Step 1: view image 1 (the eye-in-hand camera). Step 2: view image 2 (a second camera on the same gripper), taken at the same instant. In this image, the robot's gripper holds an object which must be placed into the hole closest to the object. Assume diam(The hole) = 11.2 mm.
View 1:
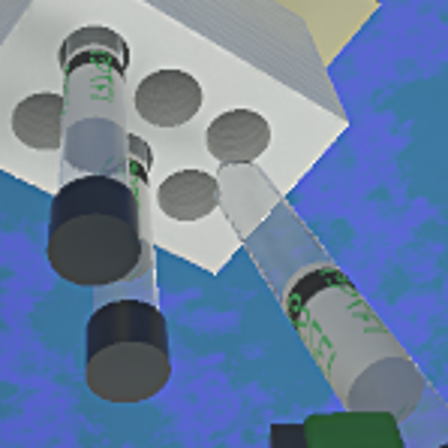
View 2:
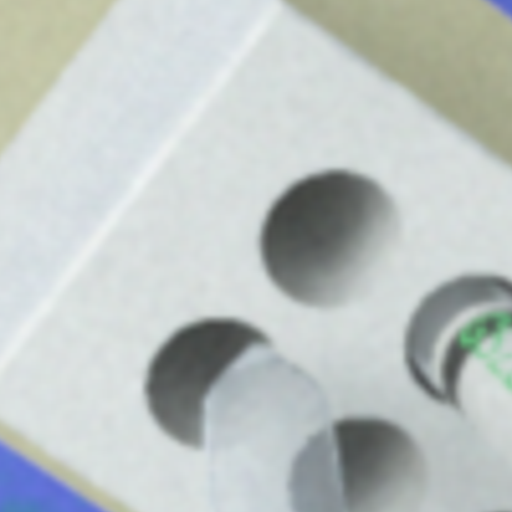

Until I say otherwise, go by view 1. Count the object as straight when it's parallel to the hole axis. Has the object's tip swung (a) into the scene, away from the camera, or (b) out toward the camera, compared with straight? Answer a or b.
a
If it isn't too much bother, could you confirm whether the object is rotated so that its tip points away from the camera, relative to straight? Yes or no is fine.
Yes
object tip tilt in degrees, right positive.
-12
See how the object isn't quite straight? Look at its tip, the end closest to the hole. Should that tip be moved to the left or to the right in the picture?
Right
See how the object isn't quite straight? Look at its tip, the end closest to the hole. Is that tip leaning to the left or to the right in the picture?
Left
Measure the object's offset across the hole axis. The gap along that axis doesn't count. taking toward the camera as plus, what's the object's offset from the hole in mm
-2.8 mm
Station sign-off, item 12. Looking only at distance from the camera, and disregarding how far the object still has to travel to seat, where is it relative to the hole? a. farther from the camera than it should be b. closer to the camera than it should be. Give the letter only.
a
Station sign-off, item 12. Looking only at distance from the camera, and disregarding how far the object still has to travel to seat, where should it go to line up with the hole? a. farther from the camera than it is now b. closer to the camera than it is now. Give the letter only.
b
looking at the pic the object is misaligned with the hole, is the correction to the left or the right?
to the right
